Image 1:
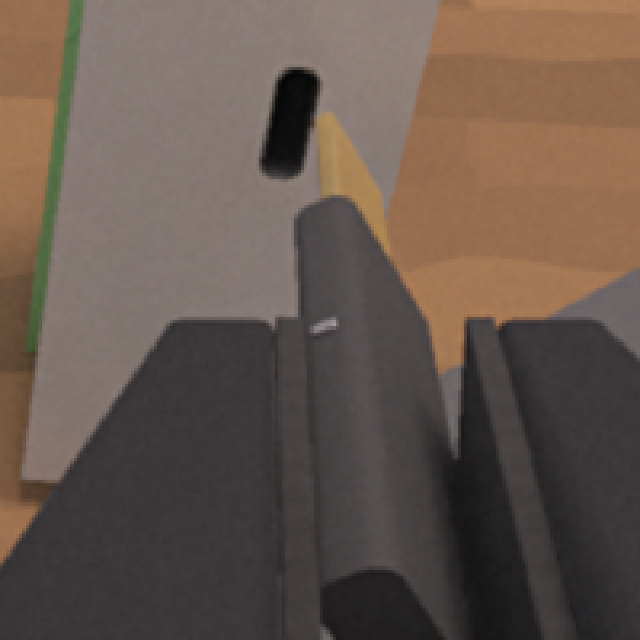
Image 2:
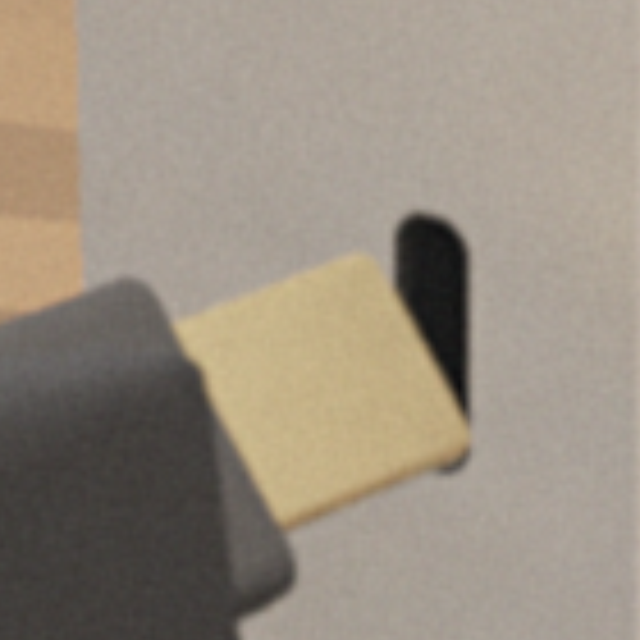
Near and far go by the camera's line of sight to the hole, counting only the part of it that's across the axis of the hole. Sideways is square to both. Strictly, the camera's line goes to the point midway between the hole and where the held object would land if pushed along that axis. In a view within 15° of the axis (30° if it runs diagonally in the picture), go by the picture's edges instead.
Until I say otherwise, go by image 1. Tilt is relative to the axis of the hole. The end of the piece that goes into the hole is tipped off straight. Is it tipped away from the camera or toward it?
away

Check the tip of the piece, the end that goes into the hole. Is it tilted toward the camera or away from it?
Away from it

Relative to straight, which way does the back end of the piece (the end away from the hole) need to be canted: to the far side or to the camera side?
Far side

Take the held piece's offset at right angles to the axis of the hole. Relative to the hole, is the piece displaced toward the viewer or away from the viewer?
Toward the viewer

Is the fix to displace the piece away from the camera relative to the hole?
Yes

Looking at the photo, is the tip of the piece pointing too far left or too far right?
It's pointing too far right.

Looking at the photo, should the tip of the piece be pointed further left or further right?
It should be pointed further left.

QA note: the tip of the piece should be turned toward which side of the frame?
Left

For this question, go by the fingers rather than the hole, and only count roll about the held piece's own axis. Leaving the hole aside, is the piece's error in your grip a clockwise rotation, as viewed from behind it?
No

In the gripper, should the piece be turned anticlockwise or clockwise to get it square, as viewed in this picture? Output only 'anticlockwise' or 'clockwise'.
clockwise

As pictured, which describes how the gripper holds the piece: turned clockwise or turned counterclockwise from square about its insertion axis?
It's held turned counterclockwise from square.

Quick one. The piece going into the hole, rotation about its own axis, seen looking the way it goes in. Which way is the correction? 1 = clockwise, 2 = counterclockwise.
1

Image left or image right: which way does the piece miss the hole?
Image right
